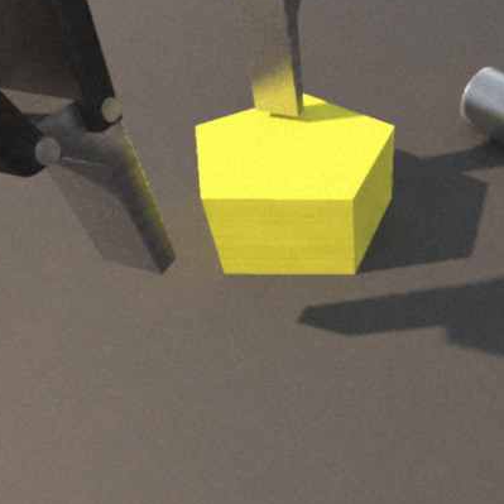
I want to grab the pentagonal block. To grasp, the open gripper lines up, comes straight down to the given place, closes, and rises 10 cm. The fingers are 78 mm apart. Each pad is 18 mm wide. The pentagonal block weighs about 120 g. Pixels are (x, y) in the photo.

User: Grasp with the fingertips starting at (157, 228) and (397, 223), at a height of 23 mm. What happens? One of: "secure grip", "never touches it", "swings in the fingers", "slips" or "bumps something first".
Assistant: secure grip
